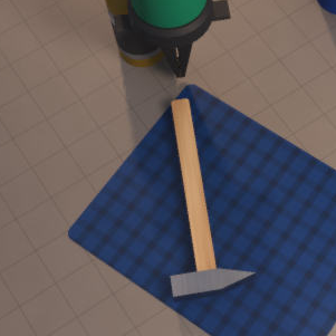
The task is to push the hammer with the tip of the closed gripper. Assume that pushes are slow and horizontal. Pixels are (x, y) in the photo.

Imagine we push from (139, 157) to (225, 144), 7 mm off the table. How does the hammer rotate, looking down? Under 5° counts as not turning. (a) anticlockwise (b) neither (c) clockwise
c
